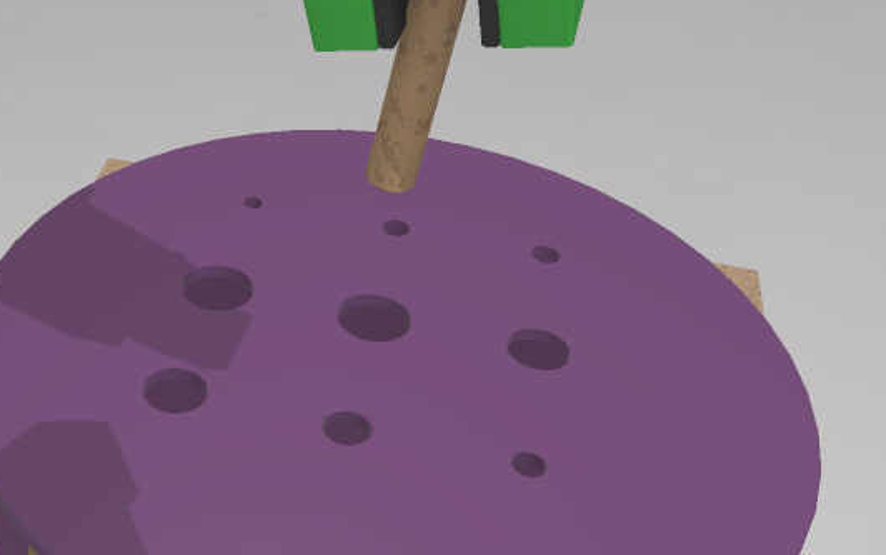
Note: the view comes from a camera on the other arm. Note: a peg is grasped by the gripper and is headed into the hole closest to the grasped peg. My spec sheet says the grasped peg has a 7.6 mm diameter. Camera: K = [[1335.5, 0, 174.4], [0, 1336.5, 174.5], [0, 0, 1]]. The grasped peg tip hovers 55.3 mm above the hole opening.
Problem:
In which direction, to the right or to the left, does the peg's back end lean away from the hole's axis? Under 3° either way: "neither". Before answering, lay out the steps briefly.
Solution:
Tip at [389, 180]
30 mm back along its center line: [435, 10]
If it were straight, that would be at [413, 2]
The difference has a component of 22.7 px to the right
At about 7.26 px/mm, that's 22.7 / 7.26 = 3.1 mm
Its back end leans asin(3.1 / 30) = 6° that way, so its tip points to the left
Final answer: Right

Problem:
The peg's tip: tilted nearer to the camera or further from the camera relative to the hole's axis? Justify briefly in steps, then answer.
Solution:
Tip at [389, 180]
30 mm back along its center line: [435, 10]
If it were straight, that would be at [413, 2]
The difference has a component of 4.8 px nearer to the camera
At about 3.1 px/mm, that's 4.8 / 3.1 = 1.5 mm
Its back end leans asin(1.5 / 30) = 3° that way, so its tip points further from the camera
Final answer: Further

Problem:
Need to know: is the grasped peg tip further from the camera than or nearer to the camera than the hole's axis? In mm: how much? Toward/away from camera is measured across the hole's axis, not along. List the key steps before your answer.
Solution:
Tip at [389, 180], hole at [346, 426]
Gap along the axis ≈ 55.3 mm
Pushed straight in, it lands at [354, 443]
Its miss has a component of 15.6 px nearer to the camera
Scale that way ≈ 3.96 px/mm
Offset = 15.6 / 3.96 = 3.9 mm
Final answer: 3.9 mm nearer

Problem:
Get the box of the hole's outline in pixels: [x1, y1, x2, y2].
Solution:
[322, 409, 371, 443]

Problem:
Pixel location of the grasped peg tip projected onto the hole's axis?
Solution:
[380, 165]
